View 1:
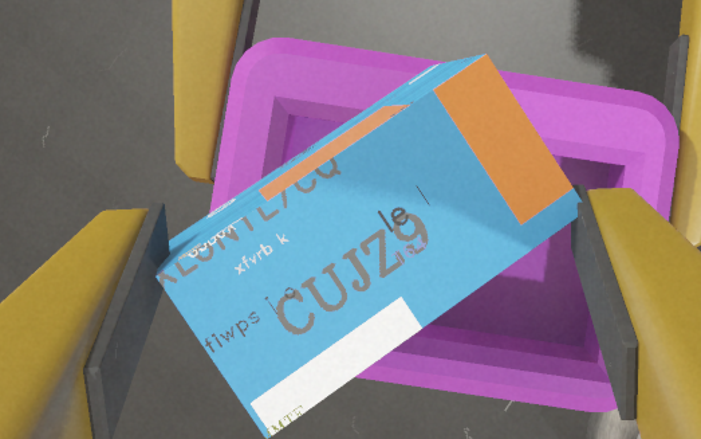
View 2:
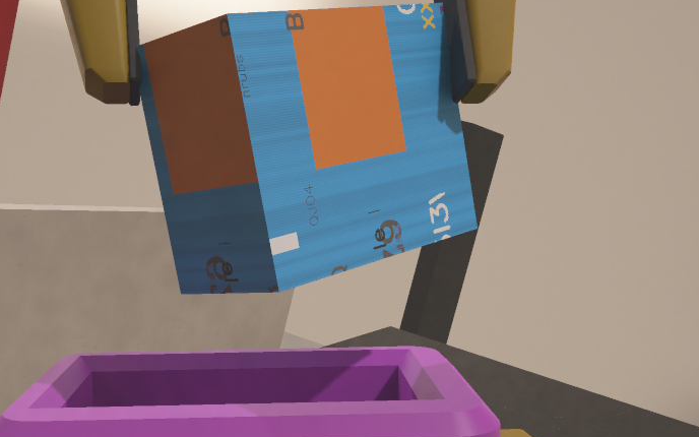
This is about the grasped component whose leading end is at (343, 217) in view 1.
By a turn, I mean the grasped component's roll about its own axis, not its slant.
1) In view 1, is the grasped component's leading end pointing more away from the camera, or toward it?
away

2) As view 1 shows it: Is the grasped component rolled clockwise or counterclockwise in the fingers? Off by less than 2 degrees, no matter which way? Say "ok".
counterclockwise

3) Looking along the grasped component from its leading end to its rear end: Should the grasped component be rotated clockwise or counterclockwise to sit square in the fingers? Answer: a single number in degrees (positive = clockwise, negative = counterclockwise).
-31.3
